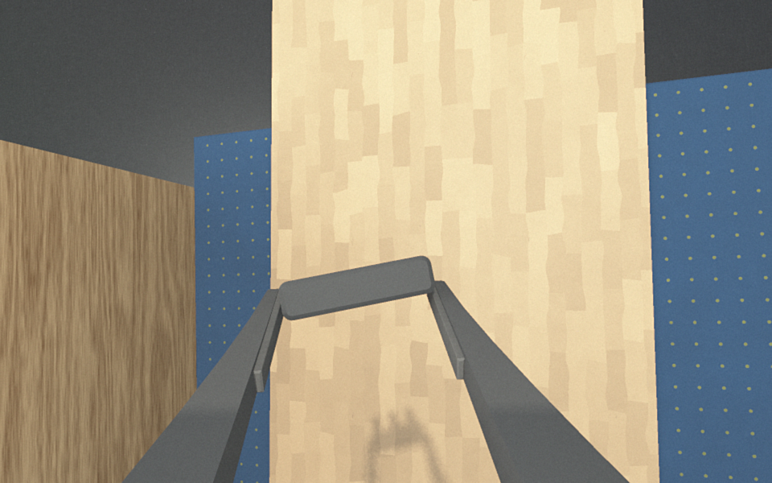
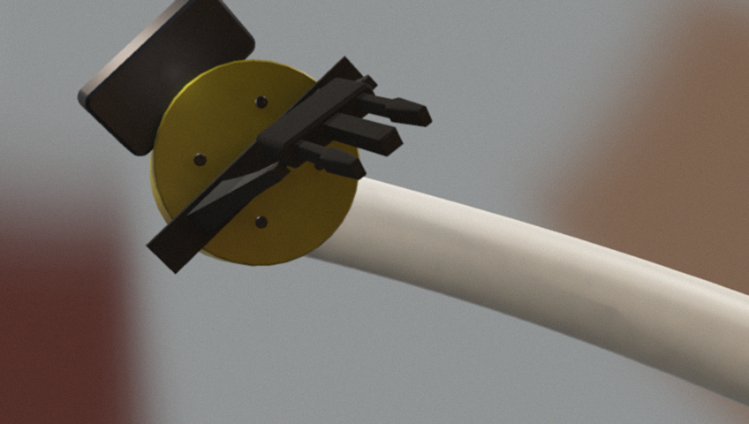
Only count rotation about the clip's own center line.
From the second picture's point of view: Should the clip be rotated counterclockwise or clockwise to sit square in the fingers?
counterclockwise

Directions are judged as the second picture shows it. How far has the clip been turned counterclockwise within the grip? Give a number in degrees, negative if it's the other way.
-8

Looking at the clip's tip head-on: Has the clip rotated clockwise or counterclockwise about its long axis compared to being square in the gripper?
clockwise

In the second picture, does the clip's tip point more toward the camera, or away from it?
toward
